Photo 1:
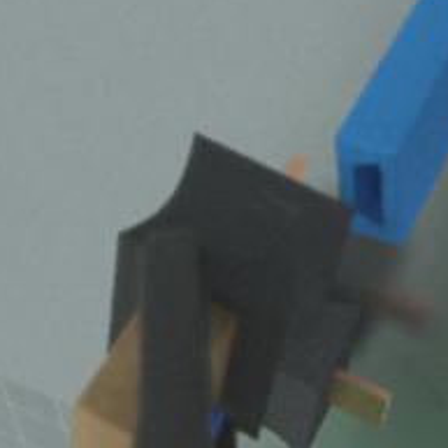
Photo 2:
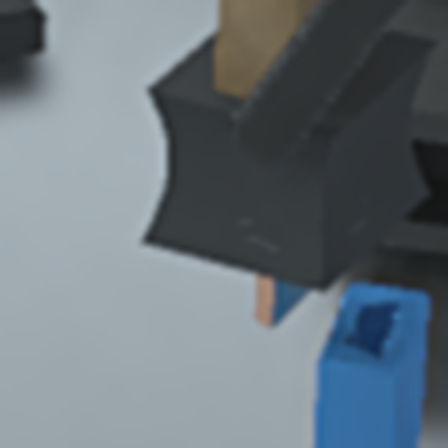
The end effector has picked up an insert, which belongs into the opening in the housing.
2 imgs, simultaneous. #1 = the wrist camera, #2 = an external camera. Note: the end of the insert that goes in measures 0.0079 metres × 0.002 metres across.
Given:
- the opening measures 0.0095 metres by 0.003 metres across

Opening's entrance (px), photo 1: (367, 193)
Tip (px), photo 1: (295, 178)
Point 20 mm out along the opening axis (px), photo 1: (282, 347)
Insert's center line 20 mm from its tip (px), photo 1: (203, 321)
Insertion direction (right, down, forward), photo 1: [0.48, -0.58, 0.65]
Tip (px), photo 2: (281, 309)
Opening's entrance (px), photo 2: (373, 325)
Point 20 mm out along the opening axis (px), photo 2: (384, 112)
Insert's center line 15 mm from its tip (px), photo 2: (289, 147)
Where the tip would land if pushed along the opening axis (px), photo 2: (280, 314)
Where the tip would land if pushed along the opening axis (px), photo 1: (297, 175)
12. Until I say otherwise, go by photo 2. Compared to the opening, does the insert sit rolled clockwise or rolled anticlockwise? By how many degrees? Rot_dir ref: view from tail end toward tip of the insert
14° clockwise
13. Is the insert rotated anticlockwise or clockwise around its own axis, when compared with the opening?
Clockwise
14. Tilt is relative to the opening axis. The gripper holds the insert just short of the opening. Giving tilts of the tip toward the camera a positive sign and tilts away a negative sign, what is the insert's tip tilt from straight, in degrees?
+2°
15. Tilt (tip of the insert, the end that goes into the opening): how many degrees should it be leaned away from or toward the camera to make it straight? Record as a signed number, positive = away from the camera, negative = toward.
2°
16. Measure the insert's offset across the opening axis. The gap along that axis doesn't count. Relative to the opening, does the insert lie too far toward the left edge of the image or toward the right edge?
It lies too far toward the left edge.
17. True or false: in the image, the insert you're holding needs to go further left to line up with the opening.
False
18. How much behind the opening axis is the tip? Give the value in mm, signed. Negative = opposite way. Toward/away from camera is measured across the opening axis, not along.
1.1
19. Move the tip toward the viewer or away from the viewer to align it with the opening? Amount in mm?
1.1 mm toward
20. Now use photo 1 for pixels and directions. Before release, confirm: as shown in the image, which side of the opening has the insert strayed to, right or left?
Left
